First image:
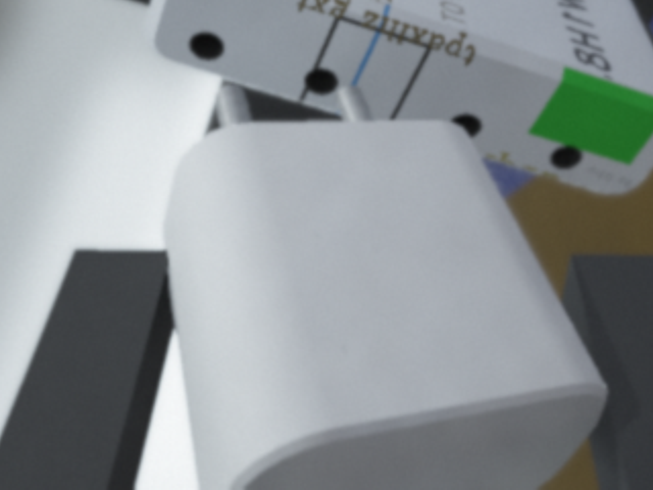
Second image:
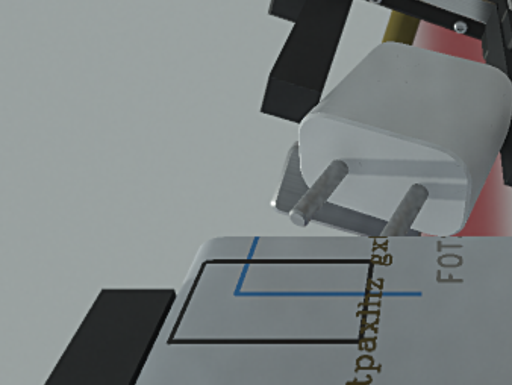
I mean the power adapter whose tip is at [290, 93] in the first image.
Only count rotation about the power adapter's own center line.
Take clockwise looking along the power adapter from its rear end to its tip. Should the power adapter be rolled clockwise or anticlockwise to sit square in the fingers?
Anticlockwise
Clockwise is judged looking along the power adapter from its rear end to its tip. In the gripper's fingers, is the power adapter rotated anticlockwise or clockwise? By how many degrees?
Clockwise, 16.8°
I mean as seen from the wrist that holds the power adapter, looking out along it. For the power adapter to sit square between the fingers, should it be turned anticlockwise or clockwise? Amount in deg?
Anticlockwise, 16.8°
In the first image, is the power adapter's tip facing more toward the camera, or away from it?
Away
